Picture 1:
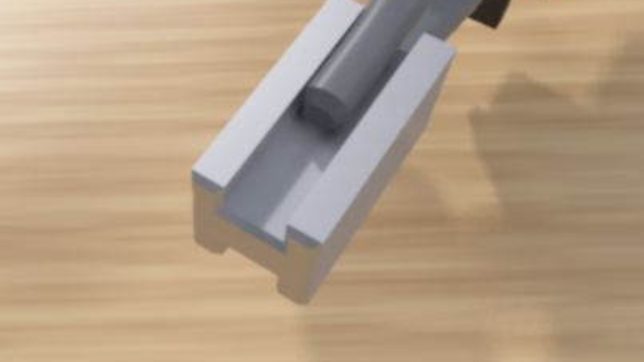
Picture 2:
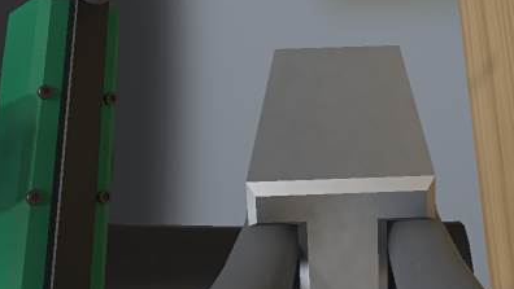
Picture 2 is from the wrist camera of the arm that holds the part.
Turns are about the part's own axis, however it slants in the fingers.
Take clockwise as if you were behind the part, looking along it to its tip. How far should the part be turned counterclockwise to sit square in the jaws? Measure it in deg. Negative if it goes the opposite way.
0

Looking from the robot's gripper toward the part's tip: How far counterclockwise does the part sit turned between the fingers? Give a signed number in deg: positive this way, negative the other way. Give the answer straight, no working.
0
